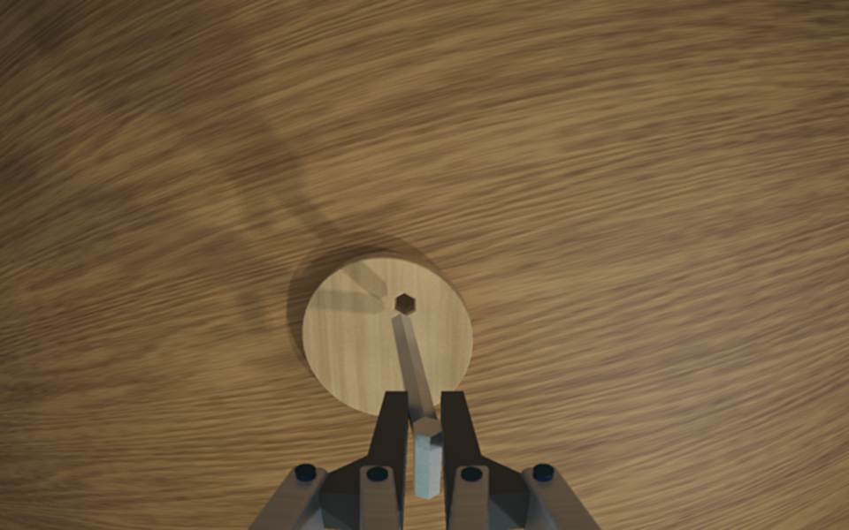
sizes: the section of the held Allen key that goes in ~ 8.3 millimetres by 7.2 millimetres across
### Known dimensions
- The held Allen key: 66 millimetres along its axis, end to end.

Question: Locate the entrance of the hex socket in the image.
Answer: (404, 304)
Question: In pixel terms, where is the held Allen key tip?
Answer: (400, 322)
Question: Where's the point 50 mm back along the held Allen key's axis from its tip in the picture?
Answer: (420, 408)
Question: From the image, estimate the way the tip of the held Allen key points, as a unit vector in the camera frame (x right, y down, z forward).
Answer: [-0.15, -0.40, 0.90]
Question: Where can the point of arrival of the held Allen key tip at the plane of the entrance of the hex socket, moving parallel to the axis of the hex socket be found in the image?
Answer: (403, 311)
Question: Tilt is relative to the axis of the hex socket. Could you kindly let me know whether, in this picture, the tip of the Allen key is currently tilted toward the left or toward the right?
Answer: The tip is tilted toward the left.
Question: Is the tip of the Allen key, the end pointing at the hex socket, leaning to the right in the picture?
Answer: No
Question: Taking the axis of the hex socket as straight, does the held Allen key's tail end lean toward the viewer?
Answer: No
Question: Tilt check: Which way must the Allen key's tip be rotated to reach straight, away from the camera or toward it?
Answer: The tip must be rotated 7° away from the camera.
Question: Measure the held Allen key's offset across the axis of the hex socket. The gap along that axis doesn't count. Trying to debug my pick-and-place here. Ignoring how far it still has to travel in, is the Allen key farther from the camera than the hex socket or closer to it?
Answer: Farther
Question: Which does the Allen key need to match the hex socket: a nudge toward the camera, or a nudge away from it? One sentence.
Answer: It needs a nudge toward the camera.
